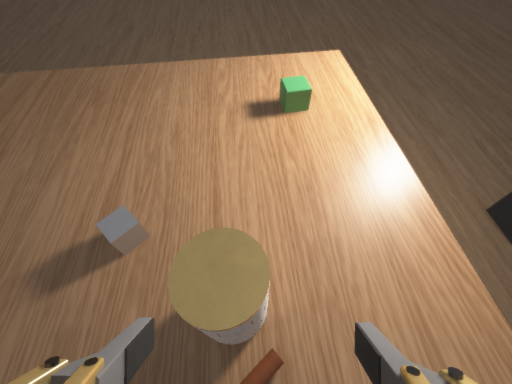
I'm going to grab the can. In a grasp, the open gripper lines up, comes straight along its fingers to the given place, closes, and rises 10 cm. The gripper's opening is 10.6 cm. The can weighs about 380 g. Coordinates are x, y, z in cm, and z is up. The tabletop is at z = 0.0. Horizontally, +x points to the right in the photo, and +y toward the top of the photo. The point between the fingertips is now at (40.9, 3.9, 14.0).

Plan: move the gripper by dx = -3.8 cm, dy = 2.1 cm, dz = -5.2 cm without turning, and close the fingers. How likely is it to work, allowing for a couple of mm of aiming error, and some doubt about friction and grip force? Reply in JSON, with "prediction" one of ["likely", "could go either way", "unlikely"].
{"prediction": "could go either way"}

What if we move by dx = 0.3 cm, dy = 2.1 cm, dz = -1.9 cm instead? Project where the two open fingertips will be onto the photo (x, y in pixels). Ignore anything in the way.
(177, 298) and (342, 302)

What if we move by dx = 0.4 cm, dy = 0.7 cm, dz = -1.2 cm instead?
(170, 321) and (352, 325)
